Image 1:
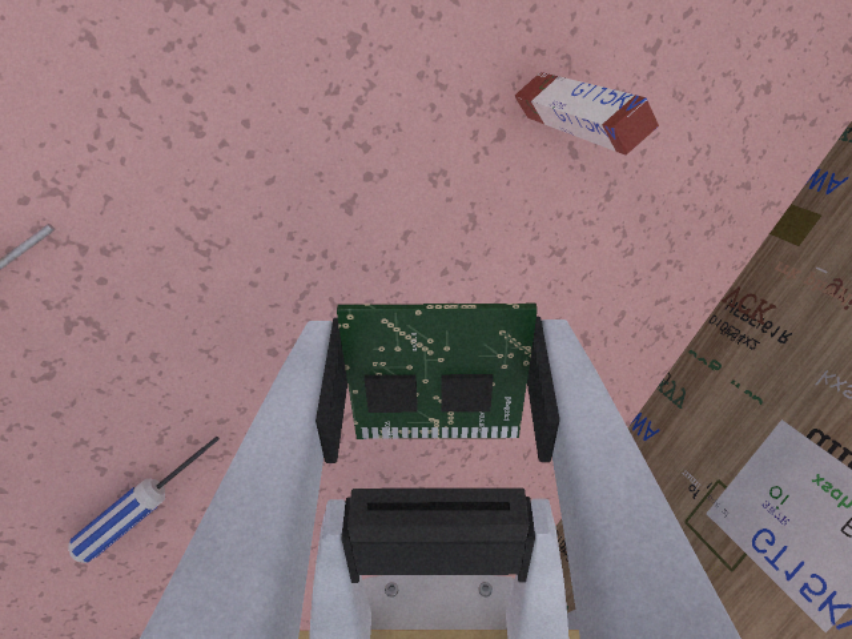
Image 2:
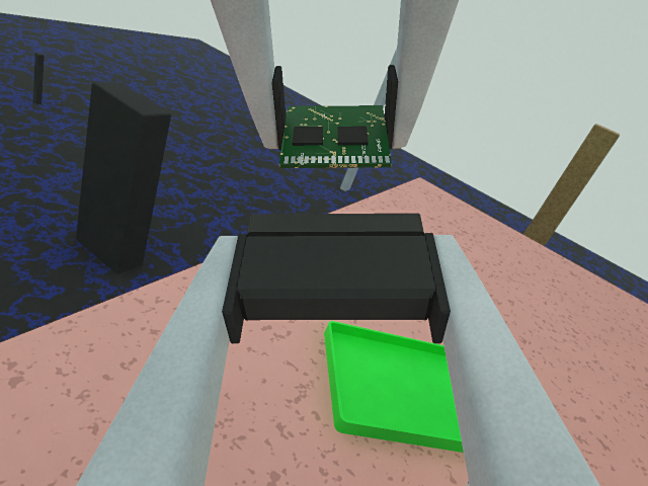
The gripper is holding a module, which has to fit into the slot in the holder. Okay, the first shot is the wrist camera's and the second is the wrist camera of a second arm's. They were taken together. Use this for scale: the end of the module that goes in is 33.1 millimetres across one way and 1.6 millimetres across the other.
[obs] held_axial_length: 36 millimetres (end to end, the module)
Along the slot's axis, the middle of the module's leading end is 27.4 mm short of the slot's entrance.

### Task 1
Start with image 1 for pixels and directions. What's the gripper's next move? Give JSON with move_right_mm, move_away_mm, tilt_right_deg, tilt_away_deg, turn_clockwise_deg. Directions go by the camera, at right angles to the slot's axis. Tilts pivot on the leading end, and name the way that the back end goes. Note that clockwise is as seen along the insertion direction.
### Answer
{"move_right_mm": 0.0, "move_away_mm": 0.0, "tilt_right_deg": 0, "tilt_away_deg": 0, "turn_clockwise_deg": 0}

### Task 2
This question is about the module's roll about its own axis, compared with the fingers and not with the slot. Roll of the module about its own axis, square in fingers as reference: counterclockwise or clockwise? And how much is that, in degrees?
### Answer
0°
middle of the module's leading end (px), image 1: [437, 436]
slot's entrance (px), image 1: [438, 506]
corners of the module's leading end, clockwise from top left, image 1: [357, 433], [518, 432], [518, 438], [356, 439]
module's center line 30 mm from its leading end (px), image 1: [436, 330]
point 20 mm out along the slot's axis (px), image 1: [437, 456]
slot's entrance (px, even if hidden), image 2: [335, 228]
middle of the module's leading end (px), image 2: [335, 166]
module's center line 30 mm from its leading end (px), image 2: [335, 115]
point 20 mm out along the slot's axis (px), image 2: [335, 180]
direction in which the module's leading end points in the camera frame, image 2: [-0.01, 0.70, -0.72]
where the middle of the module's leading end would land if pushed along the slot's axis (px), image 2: [335, 228]
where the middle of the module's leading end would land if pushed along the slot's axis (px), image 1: [438, 506]

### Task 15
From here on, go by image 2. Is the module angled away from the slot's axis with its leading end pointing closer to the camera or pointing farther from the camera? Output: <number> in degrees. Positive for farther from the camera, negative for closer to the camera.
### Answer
0
